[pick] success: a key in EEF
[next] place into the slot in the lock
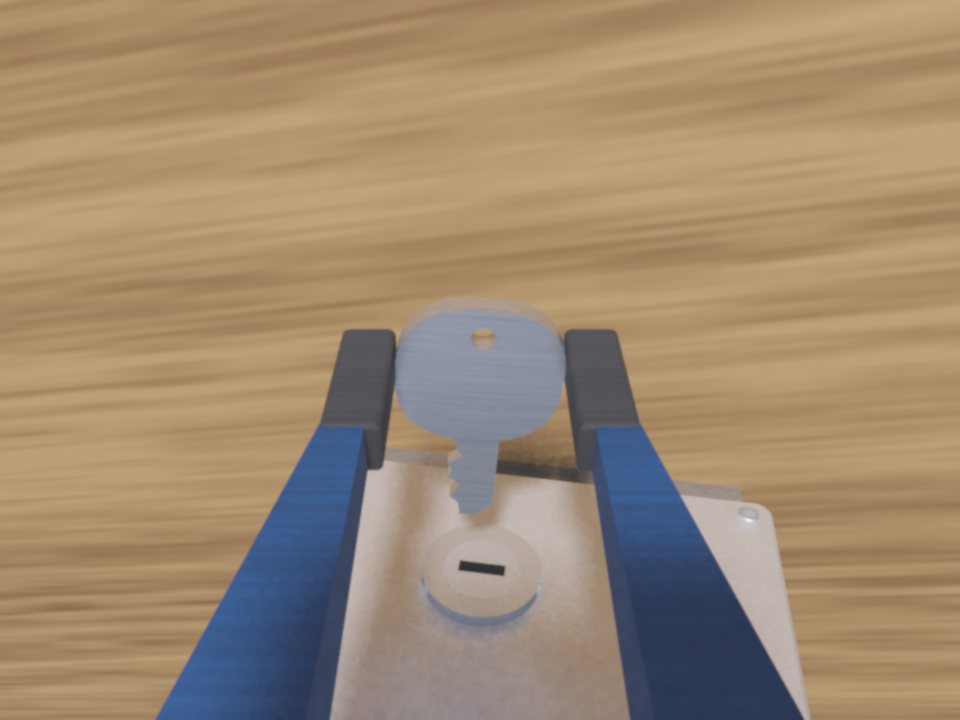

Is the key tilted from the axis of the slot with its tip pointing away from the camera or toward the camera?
Away

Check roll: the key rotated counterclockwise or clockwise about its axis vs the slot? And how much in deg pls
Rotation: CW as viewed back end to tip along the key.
Counterclockwise, 7 degrees

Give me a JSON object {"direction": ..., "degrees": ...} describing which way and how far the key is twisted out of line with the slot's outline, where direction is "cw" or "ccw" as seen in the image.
{"direction": "ccw", "degrees": 7}

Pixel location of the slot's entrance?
(481, 568)

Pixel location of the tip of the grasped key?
(466, 509)

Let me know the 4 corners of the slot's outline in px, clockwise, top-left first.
(459, 560), (505, 565), (504, 576), (457, 570)

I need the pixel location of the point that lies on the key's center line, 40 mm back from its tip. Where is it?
(483, 338)

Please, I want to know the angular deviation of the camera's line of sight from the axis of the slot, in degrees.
41 degrees

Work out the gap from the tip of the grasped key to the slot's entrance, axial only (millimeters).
16 mm

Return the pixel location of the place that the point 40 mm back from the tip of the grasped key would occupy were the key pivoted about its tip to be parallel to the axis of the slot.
(473, 328)

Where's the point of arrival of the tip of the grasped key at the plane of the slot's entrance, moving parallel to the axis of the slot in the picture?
(464, 567)

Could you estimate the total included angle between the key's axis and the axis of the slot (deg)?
4 degrees
